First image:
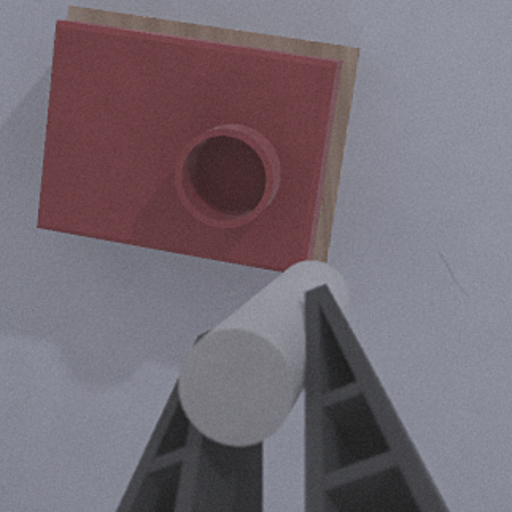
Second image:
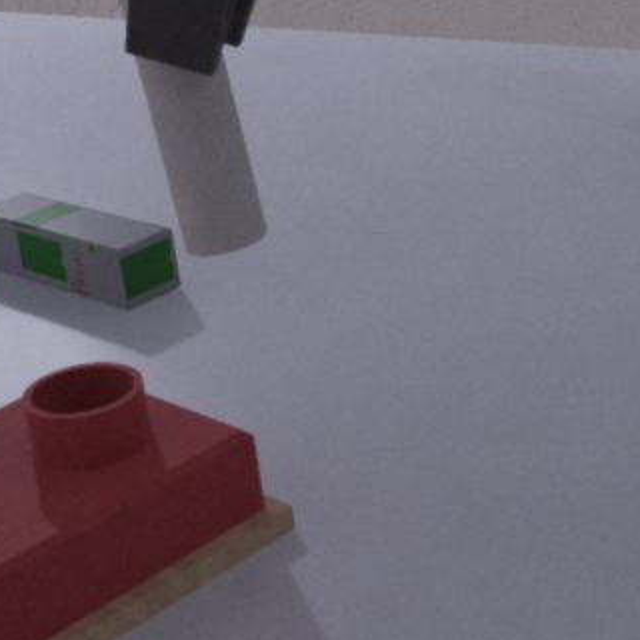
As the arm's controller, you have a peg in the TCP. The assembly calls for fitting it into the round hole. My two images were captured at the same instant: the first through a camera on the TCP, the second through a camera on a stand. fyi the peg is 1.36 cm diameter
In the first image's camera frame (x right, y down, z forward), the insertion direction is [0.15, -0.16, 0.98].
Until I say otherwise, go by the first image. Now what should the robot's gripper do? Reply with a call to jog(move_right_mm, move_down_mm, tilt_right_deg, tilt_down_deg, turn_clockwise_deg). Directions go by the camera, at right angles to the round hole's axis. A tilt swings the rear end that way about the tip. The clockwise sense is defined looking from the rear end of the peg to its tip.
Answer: jog(-20.7, -18.1, 2, 6, 0)
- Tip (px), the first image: (312, 298)
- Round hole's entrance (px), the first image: (223, 178)
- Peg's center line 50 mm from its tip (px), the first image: (252, 367)
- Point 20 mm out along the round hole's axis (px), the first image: (199, 195)
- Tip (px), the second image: (226, 240)
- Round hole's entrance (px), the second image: (82, 389)
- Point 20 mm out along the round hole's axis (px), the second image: (61, 277)
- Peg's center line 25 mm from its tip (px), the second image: (189, 94)
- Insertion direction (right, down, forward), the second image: [0.16, 0.95, 0.28]
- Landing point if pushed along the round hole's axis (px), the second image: (244, 357)
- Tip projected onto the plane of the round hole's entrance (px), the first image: (324, 269)
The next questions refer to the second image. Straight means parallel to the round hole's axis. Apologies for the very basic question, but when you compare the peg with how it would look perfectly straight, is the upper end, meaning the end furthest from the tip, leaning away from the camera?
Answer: Yes
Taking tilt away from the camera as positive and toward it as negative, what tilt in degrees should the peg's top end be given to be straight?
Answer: -3.1°
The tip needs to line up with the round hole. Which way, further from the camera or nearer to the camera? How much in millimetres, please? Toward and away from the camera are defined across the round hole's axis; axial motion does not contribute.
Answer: Nearer, 1.8 mm
